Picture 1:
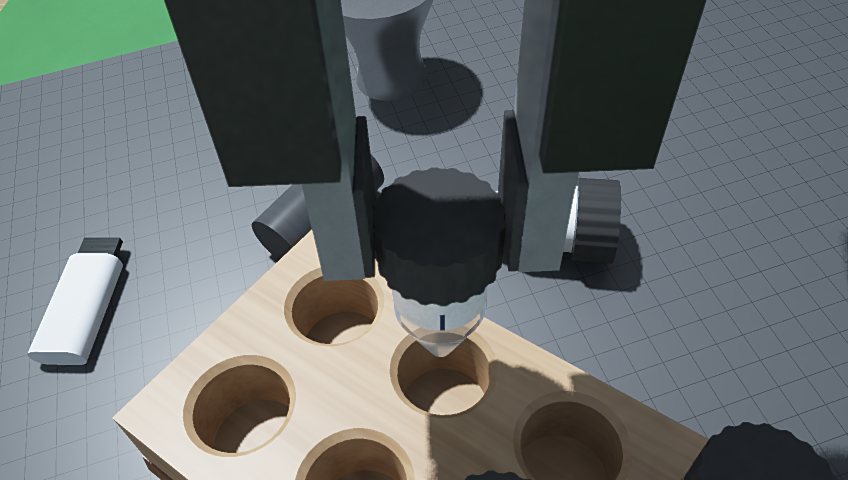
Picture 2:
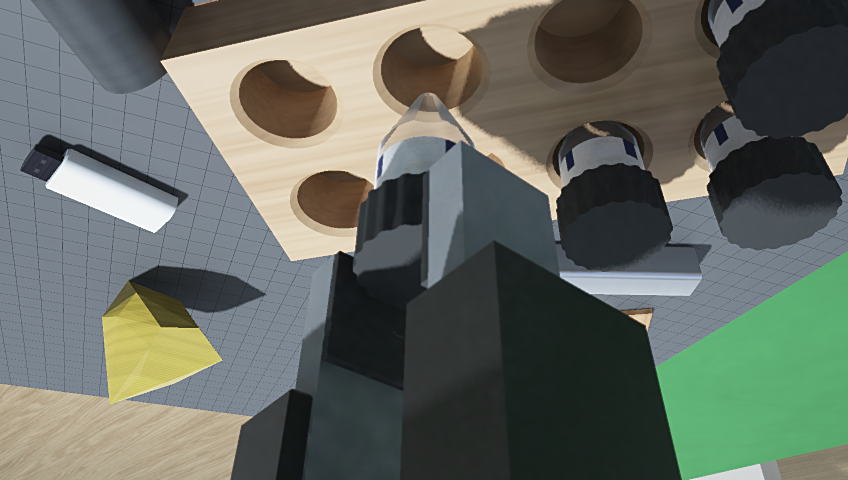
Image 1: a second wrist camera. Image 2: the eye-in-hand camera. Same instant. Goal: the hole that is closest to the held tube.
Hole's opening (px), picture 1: (443, 368)
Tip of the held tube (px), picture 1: (440, 347)
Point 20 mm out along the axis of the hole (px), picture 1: (443, 328)
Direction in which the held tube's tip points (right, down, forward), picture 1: [0.02, 0.65, 0.76]
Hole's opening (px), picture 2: (431, 76)
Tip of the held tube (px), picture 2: (428, 101)
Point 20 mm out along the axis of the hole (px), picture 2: (430, 127)
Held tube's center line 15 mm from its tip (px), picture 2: (427, 142)
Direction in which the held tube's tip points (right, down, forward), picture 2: [0.01, -0.76, 0.65]
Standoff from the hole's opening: 10.0 mm
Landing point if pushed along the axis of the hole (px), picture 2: (428, 77)
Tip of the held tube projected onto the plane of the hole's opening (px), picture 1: (441, 366)
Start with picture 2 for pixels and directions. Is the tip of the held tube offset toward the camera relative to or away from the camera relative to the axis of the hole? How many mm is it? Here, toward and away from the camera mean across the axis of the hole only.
0.3 mm away
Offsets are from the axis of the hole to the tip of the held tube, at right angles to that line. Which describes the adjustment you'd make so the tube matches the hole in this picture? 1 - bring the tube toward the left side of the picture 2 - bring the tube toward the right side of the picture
2
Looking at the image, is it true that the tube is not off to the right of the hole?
Yes
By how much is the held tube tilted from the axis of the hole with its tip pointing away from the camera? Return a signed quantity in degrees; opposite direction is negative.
0
